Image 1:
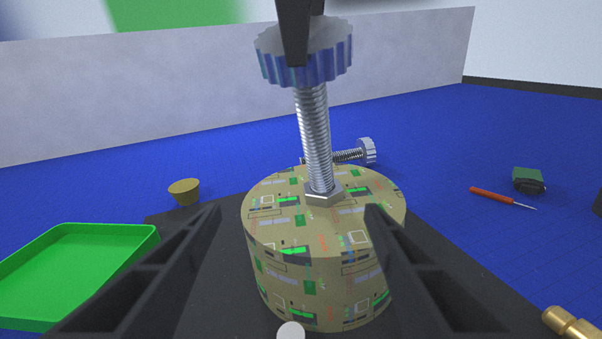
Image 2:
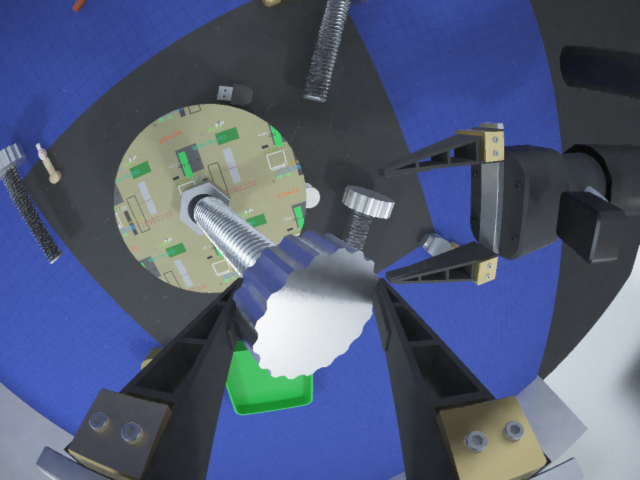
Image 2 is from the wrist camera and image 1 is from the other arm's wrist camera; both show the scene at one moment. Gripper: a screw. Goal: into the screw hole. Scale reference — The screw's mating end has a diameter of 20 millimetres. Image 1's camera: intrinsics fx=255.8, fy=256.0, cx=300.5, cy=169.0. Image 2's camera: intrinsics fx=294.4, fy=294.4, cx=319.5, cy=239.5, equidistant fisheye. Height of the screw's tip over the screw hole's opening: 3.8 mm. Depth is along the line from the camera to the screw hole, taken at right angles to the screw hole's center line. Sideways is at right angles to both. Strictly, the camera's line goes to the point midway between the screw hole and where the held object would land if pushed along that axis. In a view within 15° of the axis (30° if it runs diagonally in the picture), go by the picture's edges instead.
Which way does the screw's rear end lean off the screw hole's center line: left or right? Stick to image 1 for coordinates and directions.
Left

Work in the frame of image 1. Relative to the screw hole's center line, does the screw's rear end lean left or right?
Left

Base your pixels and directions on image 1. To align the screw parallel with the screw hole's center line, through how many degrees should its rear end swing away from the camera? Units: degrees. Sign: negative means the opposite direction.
21

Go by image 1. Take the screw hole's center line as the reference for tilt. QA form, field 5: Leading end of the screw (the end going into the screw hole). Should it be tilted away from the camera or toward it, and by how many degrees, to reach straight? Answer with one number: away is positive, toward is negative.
-21°

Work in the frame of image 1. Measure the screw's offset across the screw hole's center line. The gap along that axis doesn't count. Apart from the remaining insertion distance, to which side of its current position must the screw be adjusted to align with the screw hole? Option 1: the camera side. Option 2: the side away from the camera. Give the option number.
2

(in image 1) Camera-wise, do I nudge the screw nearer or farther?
farther
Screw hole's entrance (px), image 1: x=322, y=186
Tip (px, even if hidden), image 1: x=322, y=184
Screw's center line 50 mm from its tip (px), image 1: x=315, y=137
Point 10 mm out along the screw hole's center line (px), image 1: x=321, y=175
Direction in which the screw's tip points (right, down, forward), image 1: [0.14, 0.66, 0.73]
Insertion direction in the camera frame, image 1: [0.09, 0.89, 0.45]
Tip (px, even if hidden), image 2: x=208, y=211
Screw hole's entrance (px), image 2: x=204, y=210
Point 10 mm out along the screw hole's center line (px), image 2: x=202, y=215
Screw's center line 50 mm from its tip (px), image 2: x=238, y=241
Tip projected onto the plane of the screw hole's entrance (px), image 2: x=208, y=209
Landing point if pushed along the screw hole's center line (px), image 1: x=322, y=188
